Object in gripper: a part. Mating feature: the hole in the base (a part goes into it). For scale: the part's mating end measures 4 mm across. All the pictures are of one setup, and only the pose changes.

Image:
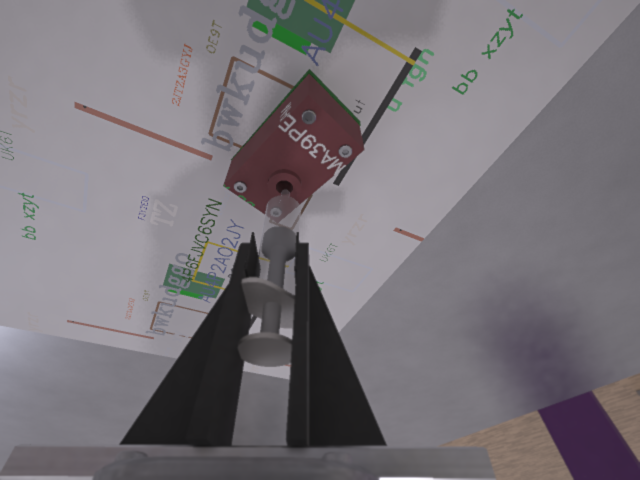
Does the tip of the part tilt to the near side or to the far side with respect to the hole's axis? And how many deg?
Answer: 0°

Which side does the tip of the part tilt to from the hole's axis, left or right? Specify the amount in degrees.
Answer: 0°

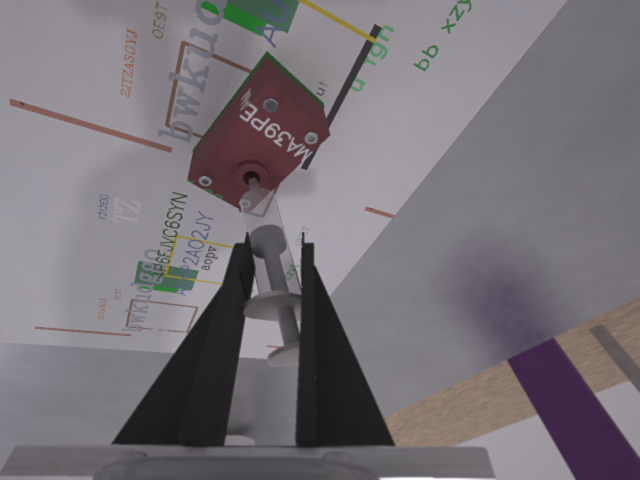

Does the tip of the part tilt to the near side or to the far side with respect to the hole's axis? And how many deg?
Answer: Near side, 5°

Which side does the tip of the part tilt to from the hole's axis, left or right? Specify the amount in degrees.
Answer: Left, 10°

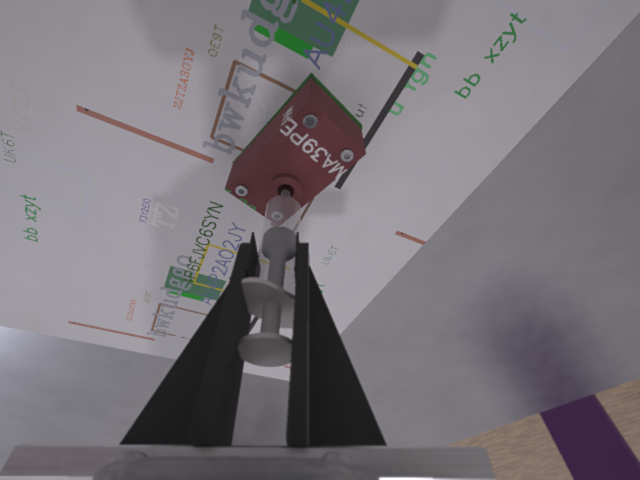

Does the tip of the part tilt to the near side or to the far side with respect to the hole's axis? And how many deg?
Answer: 0°

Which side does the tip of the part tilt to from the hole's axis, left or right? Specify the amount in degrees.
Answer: 0°

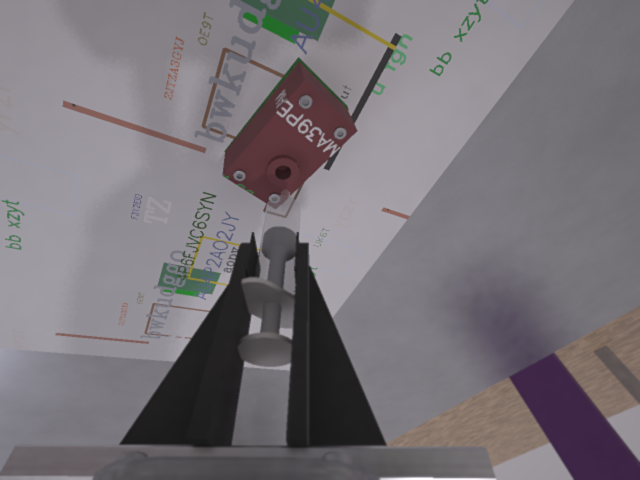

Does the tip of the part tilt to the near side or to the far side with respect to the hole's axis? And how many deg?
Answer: 0°

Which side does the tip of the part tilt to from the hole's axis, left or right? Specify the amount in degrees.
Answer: Right, 8°

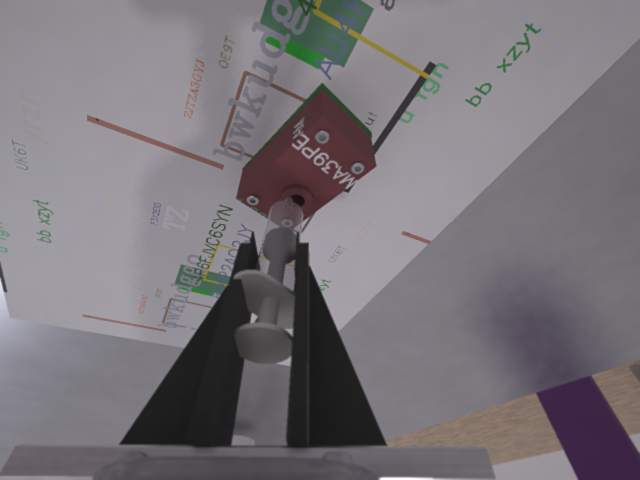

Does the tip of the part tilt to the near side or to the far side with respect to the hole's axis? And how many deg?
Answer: Far side, 10°

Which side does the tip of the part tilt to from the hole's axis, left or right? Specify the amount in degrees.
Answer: Right, 3°

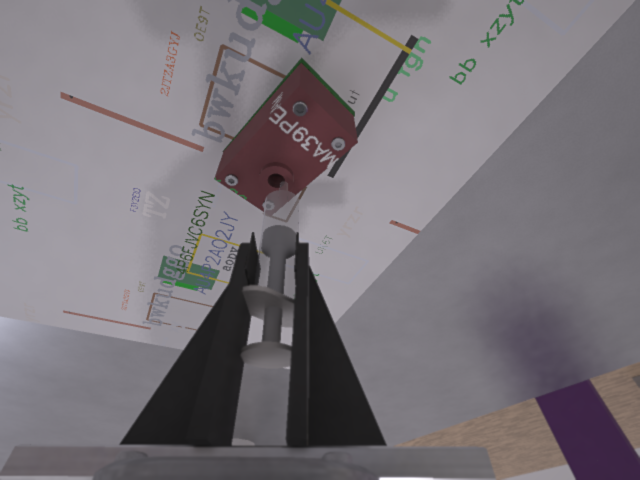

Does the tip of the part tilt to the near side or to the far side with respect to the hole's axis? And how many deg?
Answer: Near side, 4°

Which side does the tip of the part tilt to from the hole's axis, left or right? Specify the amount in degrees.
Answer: Left, 1°

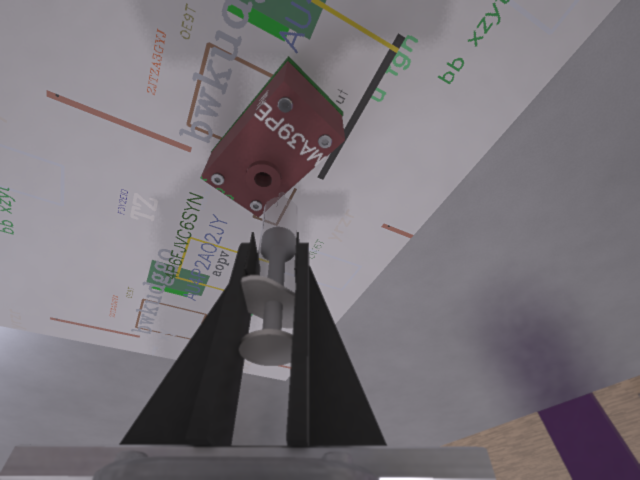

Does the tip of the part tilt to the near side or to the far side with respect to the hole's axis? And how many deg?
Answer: Far side, 2°

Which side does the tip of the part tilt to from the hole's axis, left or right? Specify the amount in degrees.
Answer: Left, 1°

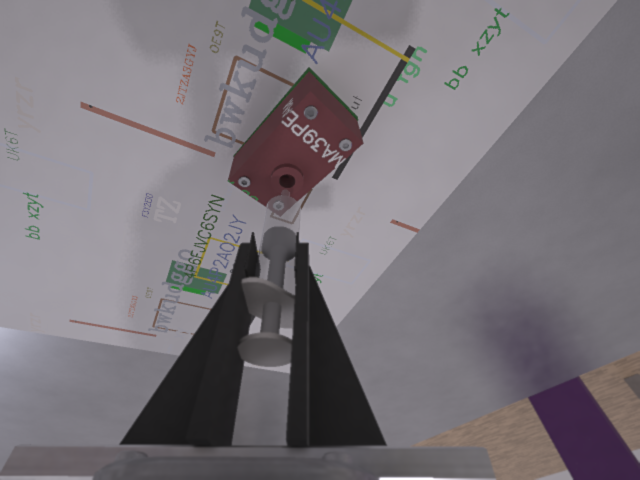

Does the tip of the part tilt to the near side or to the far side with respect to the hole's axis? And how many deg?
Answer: 0°

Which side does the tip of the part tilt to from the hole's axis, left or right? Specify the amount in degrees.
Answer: Right, 2°
